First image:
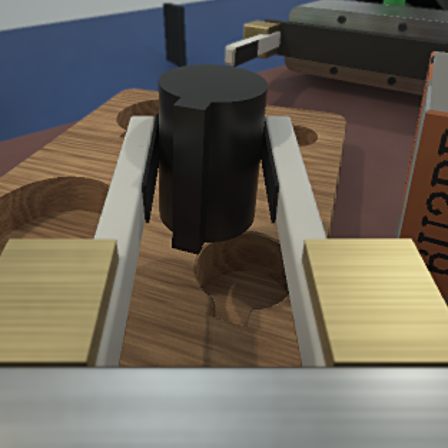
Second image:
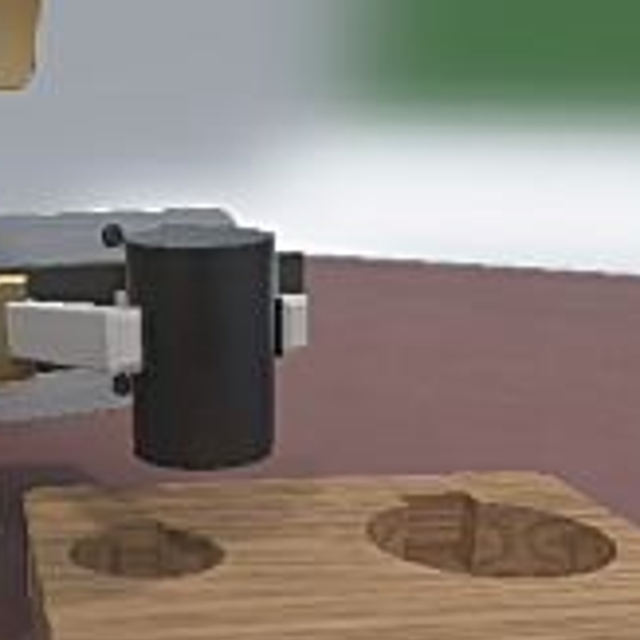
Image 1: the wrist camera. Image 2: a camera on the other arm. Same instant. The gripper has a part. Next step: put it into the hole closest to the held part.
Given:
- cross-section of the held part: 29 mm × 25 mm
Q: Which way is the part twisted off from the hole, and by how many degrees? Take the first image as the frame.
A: Counterclockwise, 2°

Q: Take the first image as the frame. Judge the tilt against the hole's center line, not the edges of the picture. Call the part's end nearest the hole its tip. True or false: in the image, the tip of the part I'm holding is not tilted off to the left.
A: False

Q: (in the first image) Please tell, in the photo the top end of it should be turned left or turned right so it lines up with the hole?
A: left

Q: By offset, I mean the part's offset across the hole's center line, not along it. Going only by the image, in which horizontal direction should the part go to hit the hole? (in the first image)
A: Rightward

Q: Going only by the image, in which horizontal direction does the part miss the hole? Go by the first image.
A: Leftward

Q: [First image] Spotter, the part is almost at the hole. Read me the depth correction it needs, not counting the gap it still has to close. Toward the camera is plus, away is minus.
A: +1.4 mm

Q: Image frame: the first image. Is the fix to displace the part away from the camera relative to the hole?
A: No

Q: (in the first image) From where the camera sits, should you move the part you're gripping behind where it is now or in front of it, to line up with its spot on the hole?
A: In front
